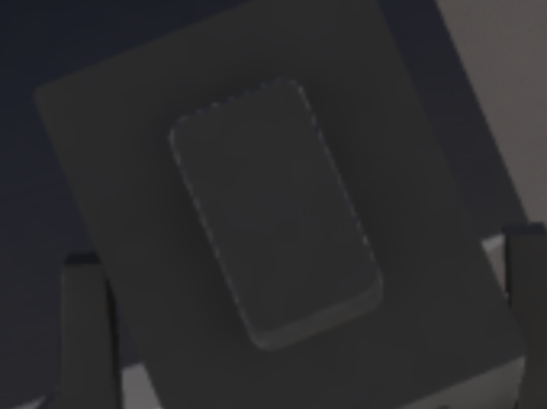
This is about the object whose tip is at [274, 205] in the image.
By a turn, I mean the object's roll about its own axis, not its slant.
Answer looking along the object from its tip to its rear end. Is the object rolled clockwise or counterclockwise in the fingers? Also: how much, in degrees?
Counterclockwise, 19°

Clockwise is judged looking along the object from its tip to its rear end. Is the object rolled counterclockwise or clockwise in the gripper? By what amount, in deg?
Counterclockwise, 19°

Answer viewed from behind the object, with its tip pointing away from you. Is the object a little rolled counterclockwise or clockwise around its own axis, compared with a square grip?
Clockwise

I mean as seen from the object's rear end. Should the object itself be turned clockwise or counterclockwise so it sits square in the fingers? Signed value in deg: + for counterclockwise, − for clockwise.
19

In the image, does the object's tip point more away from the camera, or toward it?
Toward
